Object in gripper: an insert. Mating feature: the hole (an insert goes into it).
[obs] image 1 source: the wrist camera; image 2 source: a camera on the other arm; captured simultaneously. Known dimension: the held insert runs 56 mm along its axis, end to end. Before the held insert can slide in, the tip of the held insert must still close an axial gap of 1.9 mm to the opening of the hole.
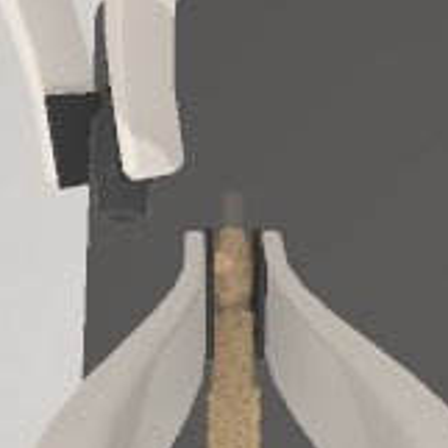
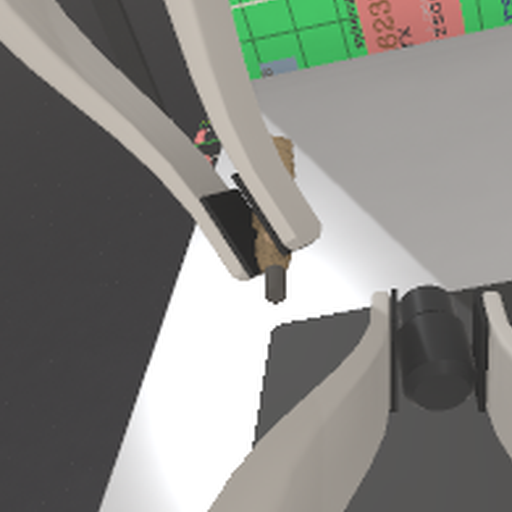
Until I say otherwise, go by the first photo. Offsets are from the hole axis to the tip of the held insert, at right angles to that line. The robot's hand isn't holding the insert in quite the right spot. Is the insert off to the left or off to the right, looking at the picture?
It's off to the right.

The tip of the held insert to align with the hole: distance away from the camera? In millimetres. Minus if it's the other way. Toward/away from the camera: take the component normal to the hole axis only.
22

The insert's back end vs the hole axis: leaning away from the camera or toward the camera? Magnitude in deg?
0 degrees
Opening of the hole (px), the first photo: (121, 219)
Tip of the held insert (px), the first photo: (232, 194)
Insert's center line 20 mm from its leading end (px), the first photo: (232, 296)
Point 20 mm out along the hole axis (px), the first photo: (118, 310)
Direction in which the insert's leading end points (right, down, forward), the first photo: [0.00, -0.97, 0.26]
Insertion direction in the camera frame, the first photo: [0.02, -0.97, 0.26]
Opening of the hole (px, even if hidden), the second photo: (425, 305)
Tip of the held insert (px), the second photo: (275, 296)
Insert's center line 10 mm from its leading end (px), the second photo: (274, 264)
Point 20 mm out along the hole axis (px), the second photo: (413, 244)
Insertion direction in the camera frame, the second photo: [0.11, 0.72, -0.68]
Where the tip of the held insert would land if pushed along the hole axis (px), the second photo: (276, 302)
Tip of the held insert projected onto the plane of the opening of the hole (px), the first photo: (232, 185)
